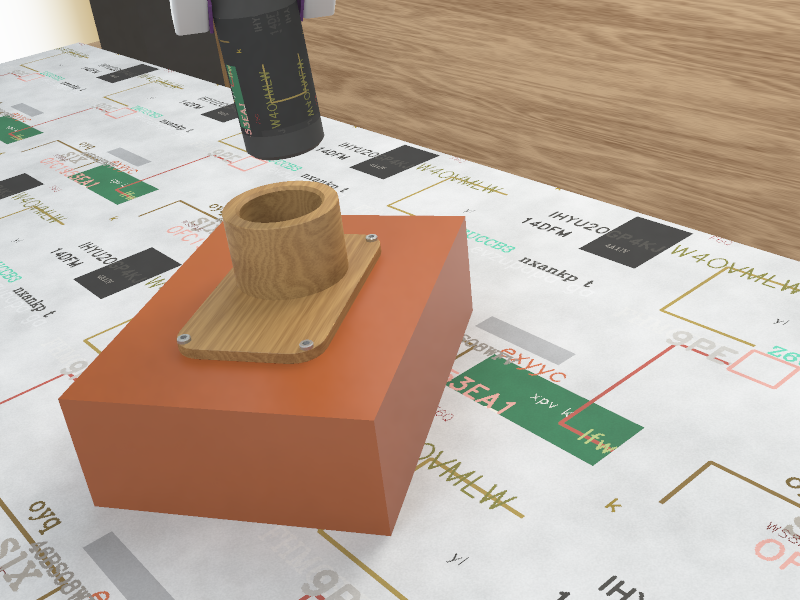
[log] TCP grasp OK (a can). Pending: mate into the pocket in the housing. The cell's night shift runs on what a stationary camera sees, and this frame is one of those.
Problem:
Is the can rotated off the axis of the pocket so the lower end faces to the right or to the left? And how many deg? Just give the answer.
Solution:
right, 3°

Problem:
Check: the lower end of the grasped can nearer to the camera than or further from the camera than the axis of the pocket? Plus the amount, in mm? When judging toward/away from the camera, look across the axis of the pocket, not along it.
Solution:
0 mm

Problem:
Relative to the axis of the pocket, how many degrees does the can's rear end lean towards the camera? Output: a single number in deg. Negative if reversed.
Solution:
-1

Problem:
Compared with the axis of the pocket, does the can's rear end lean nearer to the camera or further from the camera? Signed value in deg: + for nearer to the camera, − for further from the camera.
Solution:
-1

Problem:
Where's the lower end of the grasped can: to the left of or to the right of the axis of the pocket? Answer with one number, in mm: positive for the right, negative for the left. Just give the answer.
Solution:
7
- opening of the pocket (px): (280, 203)
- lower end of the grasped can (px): (286, 146)
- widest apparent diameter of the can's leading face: 69 px
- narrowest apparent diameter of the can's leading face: 22 px
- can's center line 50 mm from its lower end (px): (258, 24)
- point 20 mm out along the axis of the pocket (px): (271, 158)
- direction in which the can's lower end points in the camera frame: [0.16, 0.86, 0.48]
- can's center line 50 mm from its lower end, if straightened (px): (265, 24)
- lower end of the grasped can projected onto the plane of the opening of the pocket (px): (295, 200)
